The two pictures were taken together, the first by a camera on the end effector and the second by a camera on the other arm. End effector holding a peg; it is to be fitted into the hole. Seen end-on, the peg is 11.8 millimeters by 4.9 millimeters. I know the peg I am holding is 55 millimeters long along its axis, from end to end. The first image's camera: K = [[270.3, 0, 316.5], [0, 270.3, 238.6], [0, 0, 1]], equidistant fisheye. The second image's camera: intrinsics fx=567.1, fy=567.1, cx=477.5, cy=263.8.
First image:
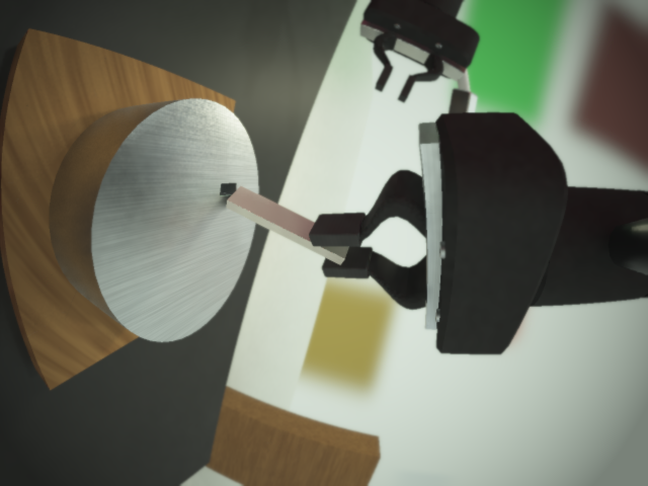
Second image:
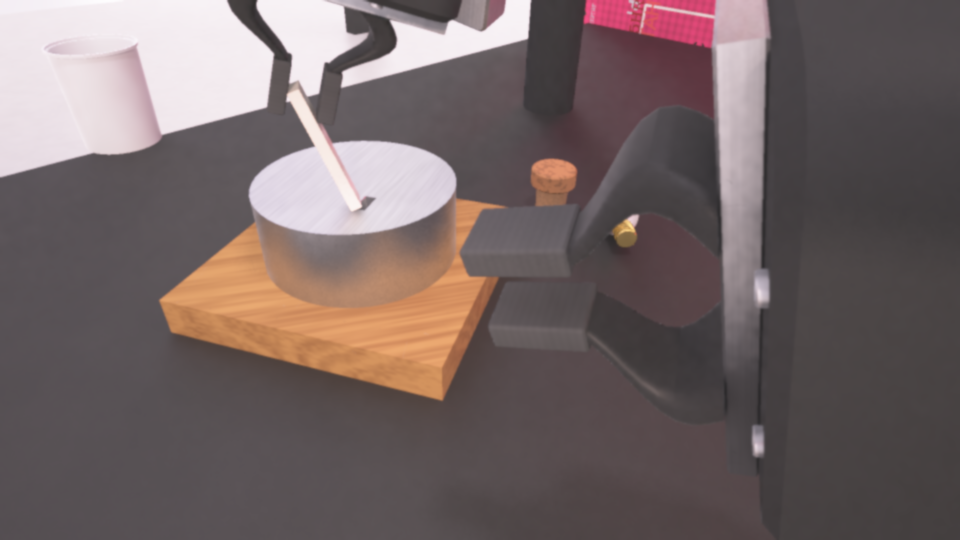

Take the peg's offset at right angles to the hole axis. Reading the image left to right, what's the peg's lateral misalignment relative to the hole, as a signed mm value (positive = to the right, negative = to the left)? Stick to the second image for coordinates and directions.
-4.3 mm
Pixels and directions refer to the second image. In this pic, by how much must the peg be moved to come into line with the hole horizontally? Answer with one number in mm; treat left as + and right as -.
-4.3 mm
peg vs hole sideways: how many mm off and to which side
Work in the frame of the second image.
4.3 mm, left
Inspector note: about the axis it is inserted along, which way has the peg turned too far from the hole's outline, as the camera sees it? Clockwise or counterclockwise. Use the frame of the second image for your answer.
counterclockwise
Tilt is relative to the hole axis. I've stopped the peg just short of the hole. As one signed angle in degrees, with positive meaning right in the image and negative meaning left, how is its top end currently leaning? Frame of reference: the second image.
-19°
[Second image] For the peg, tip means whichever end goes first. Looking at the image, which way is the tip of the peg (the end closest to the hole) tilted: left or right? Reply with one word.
right
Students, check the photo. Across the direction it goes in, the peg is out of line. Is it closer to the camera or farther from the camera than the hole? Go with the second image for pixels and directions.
Closer
